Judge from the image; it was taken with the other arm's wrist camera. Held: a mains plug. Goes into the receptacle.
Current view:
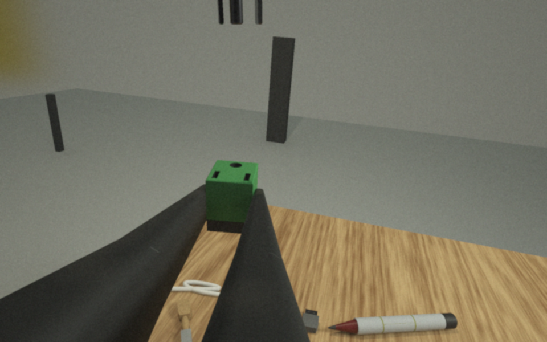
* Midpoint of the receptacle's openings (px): [233, 170]
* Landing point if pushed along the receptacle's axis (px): [236, 169]
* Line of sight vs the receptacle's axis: 66°
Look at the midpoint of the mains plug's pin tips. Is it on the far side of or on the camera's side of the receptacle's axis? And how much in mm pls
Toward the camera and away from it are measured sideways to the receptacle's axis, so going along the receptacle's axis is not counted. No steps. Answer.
Far side, 1.5 mm
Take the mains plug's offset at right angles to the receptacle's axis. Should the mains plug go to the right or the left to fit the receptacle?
It should go to the left.
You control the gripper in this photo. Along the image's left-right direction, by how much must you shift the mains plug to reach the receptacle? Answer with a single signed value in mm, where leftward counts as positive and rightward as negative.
+1.2 mm
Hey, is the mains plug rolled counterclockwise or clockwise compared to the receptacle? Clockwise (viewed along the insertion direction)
Counterclockwise
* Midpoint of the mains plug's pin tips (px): [238, 24]
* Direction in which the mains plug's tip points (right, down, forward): [0.00, 0.91, 0.41]
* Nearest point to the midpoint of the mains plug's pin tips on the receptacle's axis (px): [235, 24]
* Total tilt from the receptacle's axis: 3°
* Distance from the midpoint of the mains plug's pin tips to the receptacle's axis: 1.9 mm
